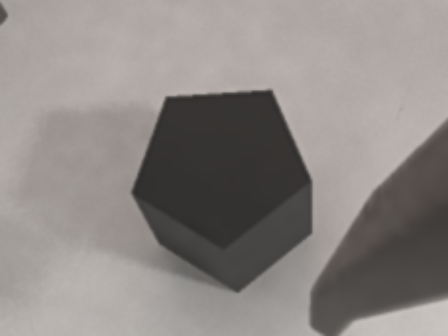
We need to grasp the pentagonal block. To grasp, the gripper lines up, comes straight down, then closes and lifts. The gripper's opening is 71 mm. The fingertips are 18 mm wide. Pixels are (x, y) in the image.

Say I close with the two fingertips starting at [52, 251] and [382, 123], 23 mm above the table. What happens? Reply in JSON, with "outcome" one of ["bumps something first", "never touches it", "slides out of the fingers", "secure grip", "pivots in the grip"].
{"outcome": "secure grip"}
